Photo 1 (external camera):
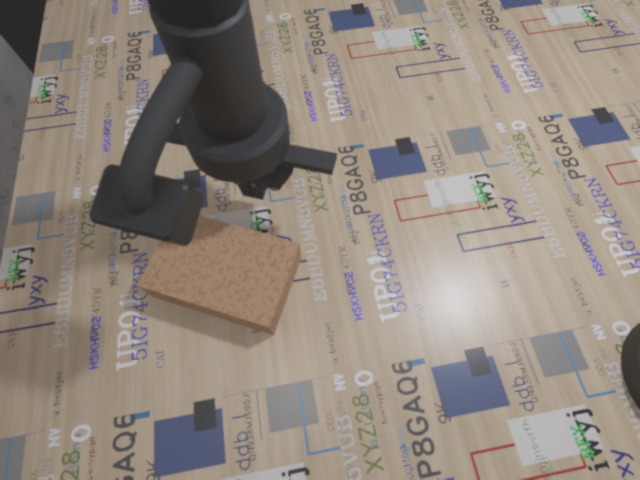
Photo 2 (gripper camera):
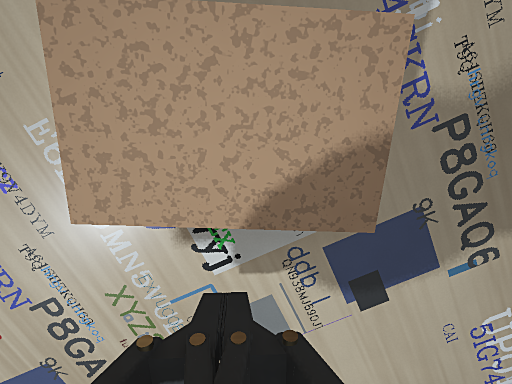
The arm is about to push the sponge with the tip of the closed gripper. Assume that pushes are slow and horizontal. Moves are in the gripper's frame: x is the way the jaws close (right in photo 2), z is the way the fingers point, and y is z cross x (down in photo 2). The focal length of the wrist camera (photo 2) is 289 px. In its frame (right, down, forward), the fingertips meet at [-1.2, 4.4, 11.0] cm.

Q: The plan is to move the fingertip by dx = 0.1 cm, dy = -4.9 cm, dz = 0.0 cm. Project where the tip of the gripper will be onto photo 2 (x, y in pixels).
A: [222, 181]

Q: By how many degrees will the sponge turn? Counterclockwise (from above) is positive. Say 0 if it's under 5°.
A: 0

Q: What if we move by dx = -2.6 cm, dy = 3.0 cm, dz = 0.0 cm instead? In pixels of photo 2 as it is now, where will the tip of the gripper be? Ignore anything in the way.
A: [166, 368]
